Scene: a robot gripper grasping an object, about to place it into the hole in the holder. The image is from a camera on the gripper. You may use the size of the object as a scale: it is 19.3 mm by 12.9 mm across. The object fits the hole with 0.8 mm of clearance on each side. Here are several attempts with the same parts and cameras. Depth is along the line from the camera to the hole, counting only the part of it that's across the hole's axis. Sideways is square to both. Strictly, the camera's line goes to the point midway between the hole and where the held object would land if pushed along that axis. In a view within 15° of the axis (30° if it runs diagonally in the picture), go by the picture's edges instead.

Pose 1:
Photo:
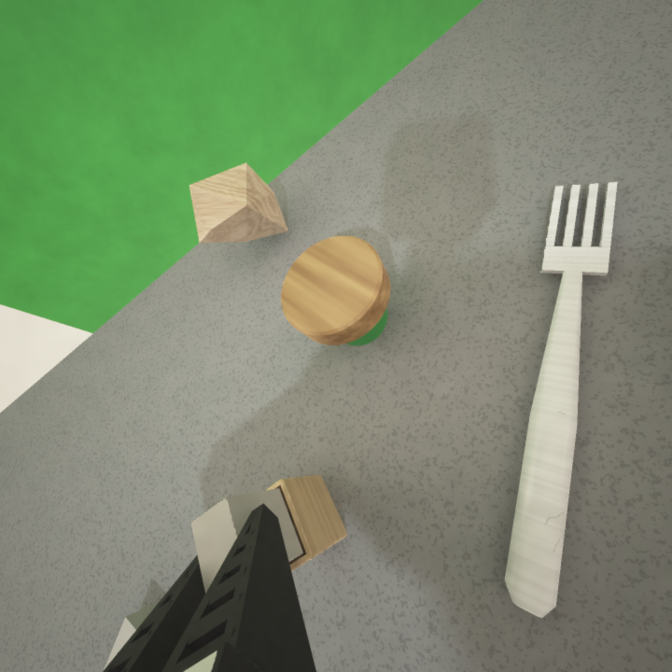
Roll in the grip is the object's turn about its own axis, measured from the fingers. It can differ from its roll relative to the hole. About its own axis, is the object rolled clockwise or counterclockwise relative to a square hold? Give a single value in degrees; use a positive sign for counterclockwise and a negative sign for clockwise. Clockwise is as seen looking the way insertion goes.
0.0
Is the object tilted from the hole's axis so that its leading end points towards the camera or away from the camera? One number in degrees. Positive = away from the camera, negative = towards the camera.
0.0
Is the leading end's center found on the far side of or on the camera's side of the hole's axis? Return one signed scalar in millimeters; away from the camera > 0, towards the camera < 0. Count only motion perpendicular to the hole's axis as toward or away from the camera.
0.0
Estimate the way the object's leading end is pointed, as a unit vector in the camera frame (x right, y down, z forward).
[0.41, 0.34, 0.85]

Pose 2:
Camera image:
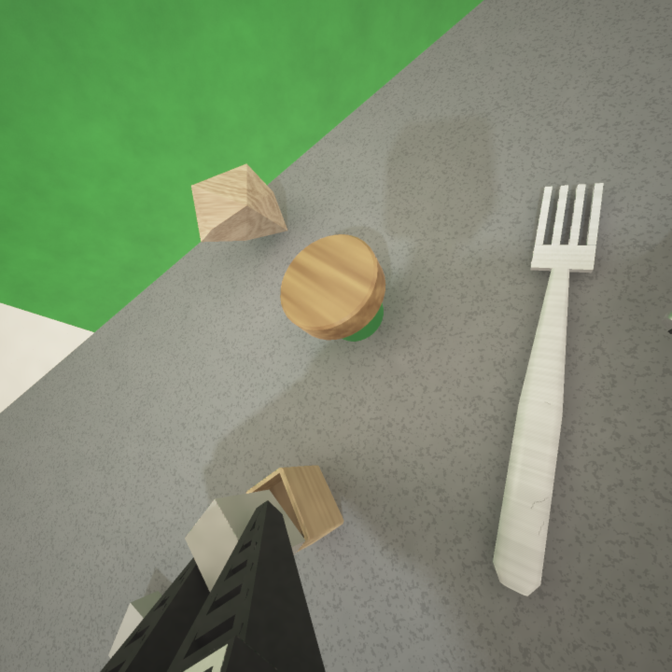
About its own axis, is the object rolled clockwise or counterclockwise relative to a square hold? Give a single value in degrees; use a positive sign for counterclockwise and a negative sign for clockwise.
+17.3
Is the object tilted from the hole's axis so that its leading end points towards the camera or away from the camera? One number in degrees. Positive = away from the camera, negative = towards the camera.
0.0
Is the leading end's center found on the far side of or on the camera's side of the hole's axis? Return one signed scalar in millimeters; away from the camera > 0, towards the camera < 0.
-0.8
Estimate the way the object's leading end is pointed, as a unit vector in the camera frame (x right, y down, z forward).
[0.41, 0.34, 0.85]

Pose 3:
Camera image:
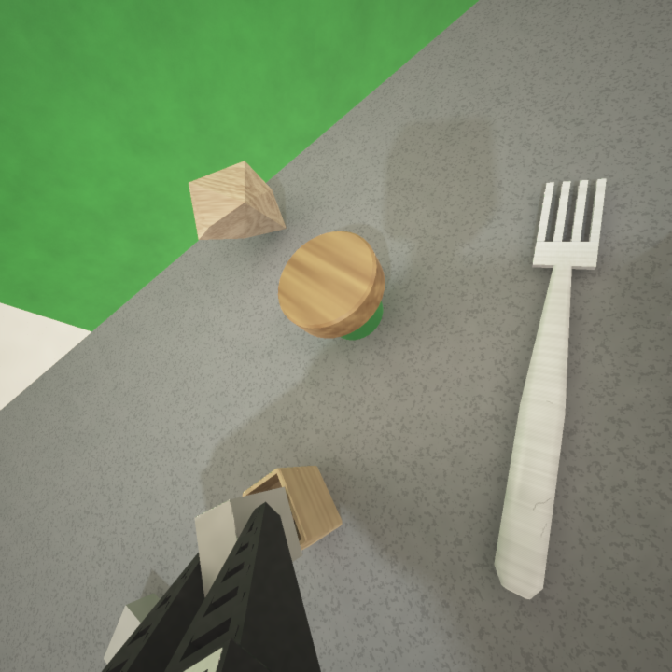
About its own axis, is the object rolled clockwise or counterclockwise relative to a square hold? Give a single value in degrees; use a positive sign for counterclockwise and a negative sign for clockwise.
-8.2
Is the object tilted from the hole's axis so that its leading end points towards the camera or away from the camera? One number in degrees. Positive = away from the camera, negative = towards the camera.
-2.0
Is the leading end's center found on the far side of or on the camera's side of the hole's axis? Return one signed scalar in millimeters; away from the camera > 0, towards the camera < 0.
-1.9
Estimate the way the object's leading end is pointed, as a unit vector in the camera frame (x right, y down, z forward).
[0.43, 0.30, 0.85]

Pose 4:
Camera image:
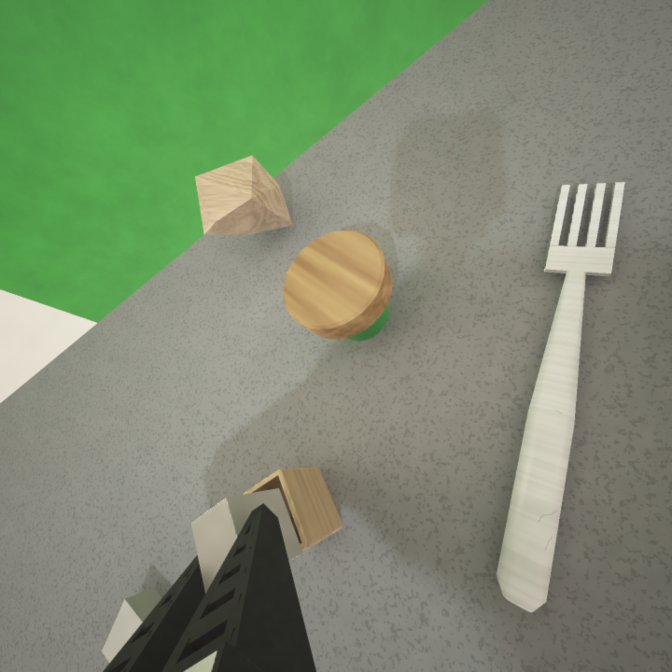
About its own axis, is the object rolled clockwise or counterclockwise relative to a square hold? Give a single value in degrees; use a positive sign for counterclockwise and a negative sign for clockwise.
0.0
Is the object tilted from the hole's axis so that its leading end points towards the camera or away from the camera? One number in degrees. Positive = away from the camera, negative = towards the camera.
0.0
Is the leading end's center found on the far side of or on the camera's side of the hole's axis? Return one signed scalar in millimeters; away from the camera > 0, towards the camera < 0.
-0.6
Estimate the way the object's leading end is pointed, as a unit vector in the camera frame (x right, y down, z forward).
[0.41, 0.34, 0.85]

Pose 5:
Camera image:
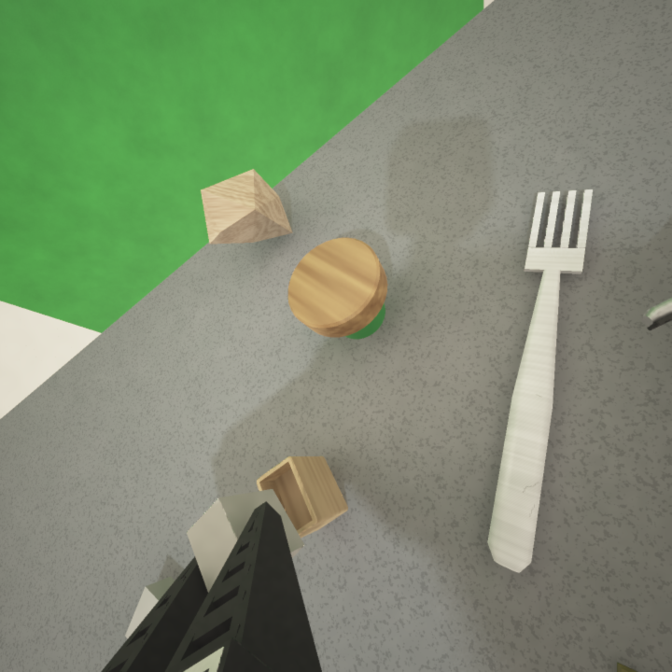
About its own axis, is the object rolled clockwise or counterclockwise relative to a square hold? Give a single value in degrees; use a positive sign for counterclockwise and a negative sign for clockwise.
+11.1
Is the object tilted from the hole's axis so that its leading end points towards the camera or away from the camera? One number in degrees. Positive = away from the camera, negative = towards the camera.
0.0
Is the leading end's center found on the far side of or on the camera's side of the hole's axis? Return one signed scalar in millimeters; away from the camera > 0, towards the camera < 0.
-0.7
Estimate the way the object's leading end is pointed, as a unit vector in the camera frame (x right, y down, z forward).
[0.41, 0.34, 0.85]
